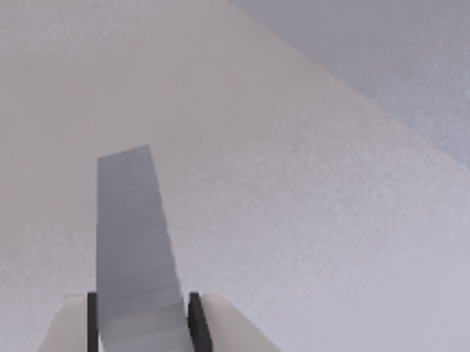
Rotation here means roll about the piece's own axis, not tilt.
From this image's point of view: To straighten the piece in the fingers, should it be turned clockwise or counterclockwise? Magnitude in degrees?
Clockwise, 15°
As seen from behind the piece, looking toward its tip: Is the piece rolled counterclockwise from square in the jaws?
Yes
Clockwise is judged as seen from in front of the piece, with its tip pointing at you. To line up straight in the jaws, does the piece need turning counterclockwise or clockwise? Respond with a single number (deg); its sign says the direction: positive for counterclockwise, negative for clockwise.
15
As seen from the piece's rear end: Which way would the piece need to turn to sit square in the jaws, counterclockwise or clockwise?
Clockwise
